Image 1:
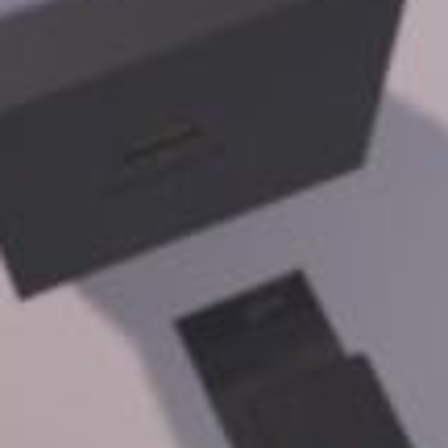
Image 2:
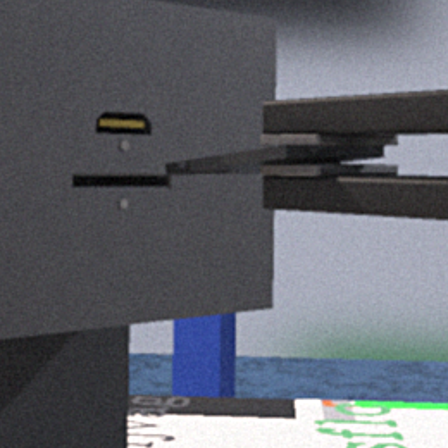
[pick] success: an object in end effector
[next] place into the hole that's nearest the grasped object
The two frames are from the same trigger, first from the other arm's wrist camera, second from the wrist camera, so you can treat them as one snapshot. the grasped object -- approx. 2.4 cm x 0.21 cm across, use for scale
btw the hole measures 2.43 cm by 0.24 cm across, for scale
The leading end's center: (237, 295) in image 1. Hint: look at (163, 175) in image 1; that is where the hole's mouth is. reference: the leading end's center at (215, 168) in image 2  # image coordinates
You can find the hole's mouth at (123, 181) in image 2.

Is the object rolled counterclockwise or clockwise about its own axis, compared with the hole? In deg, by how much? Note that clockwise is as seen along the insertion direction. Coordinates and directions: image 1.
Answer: Counterclockwise, 1.1°

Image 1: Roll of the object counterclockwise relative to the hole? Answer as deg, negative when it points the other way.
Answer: 1.1

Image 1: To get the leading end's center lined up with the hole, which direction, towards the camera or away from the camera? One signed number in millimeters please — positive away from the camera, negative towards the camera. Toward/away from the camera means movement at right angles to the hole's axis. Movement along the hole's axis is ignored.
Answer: 2.7

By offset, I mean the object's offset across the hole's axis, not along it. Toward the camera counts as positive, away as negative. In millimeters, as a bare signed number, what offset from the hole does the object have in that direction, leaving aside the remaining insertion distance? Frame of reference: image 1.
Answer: 2.7

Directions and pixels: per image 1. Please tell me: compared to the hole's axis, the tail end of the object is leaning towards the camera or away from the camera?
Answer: Towards

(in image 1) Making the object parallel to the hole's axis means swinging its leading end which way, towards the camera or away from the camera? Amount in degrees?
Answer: Towards, 5.8°

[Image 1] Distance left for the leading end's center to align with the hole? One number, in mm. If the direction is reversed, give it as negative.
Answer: 2.7
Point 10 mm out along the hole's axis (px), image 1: (185, 222)
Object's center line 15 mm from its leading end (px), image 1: (273, 369)
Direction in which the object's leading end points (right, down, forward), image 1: [-0.39, -0.82, 0.42]
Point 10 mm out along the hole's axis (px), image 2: (151, 182)
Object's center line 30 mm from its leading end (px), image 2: (329, 152)
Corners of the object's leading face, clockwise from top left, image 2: (164, 163), (260, 162), (261, 173), (165, 175)
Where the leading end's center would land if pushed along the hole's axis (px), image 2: (132, 167)
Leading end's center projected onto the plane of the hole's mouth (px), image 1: (174, 163)
